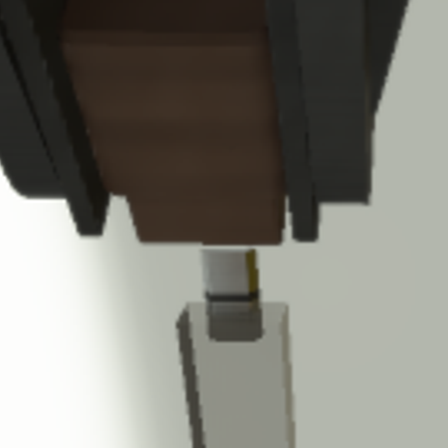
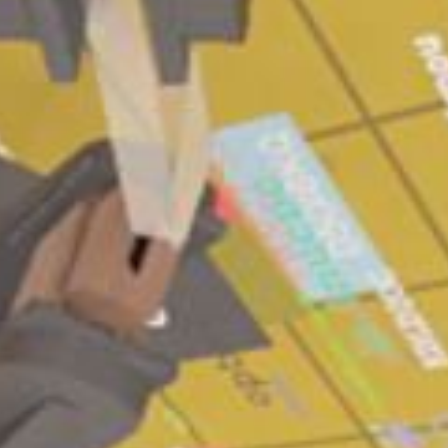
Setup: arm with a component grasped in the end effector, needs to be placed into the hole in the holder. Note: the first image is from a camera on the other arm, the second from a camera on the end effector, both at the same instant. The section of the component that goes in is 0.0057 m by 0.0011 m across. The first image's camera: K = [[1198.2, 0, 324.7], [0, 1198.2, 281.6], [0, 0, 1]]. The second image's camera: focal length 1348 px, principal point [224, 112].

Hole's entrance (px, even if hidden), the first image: [214, 207]
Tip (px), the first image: [226, 250]
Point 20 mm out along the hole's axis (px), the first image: [238, 327]
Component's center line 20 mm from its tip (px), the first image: [243, 428]
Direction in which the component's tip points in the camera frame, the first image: [-0.06, -0.92, -0.39]
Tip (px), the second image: [180, 228]
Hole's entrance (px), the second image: [140, 247]
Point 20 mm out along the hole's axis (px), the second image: [218, 185]
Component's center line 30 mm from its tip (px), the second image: [144, 42]
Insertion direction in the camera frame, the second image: [-0.42, 0.37, 0.83]
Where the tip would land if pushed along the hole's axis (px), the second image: [150, 251]
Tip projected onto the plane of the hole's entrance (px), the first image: [216, 197]
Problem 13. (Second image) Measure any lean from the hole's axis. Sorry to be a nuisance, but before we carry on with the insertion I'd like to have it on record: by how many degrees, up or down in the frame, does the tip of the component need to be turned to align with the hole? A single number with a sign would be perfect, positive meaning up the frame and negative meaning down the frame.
+12.2°
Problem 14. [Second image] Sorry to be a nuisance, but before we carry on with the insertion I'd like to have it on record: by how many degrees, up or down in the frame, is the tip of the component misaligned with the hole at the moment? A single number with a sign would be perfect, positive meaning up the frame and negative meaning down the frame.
-12.2°
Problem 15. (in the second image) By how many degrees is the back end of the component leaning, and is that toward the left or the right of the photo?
28.6°, toward the left.
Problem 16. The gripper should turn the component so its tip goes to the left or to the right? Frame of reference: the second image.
So the tip goes to the left.
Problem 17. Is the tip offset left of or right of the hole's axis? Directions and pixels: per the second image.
Right
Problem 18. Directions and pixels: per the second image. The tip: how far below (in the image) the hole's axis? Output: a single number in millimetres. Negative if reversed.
0.3
